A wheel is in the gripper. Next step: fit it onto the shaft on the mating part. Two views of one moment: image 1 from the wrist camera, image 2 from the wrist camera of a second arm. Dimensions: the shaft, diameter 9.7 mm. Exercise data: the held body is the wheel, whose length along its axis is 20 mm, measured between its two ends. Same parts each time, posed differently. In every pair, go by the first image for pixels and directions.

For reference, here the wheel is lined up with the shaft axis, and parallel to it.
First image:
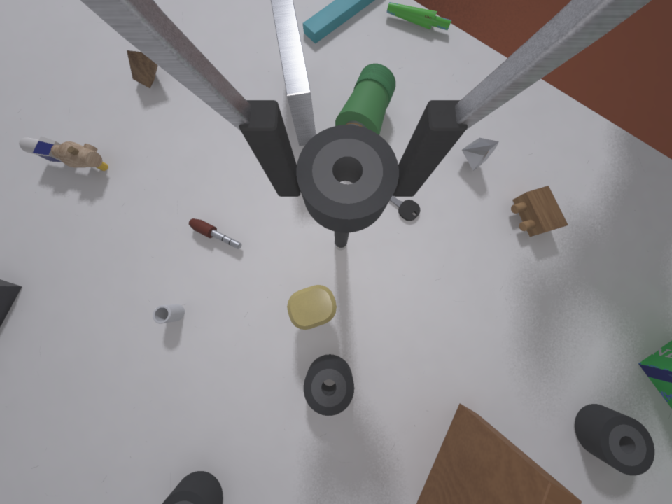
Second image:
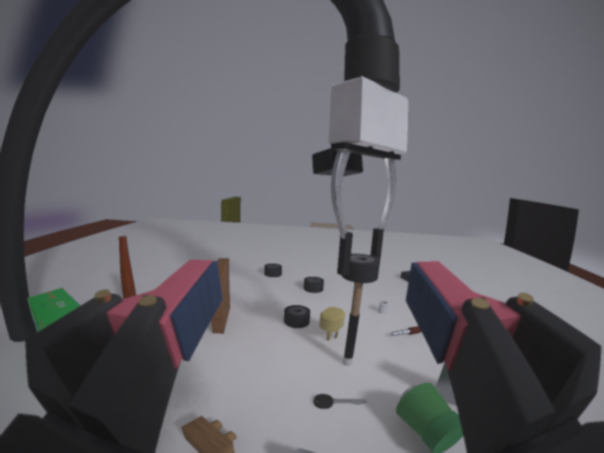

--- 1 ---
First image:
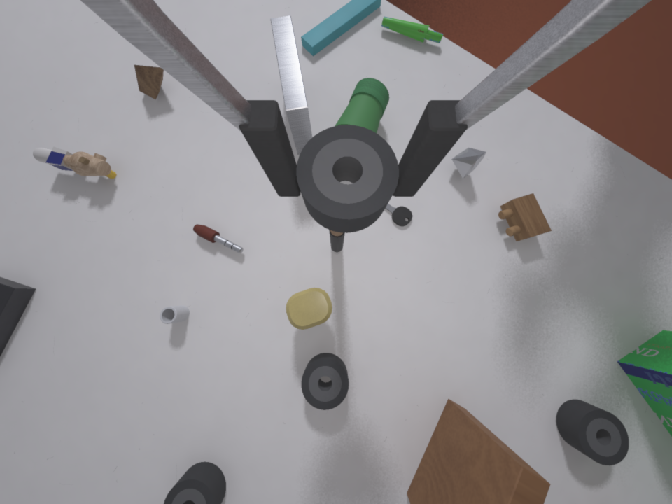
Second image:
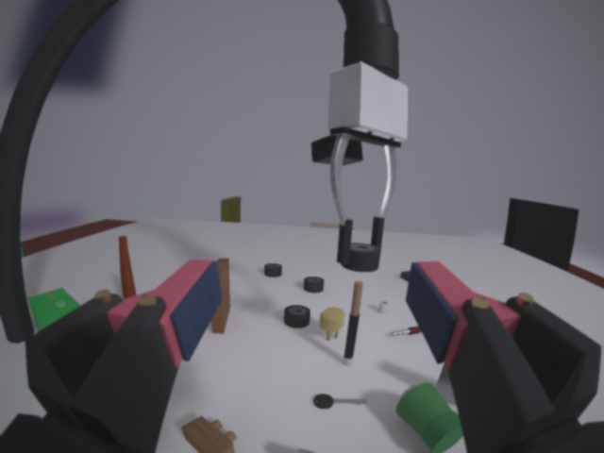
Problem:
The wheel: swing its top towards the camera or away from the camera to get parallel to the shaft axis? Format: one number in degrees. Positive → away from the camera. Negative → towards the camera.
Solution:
0
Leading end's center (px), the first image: (345,192)
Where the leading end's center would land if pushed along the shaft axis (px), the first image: (344,207)

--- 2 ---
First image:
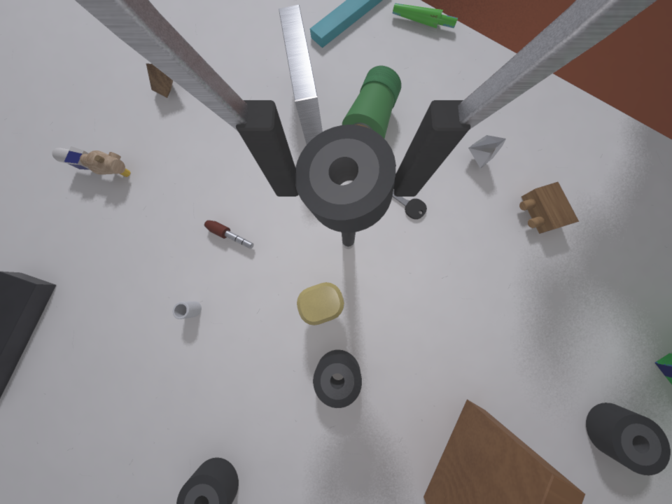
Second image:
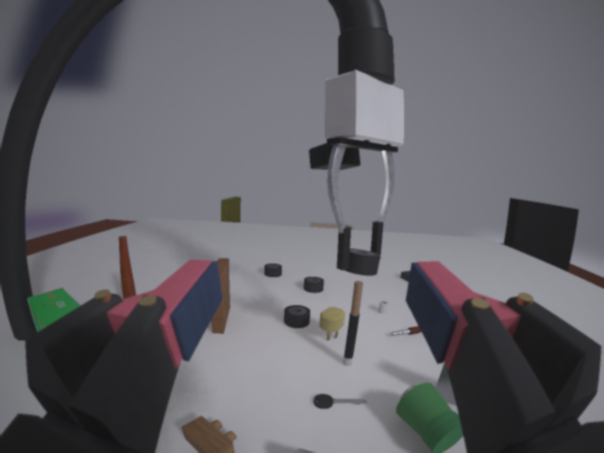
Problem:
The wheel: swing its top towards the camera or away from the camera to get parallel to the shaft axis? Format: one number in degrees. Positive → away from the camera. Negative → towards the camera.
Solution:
1
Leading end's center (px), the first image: (349,192)
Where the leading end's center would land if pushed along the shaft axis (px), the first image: (349,202)
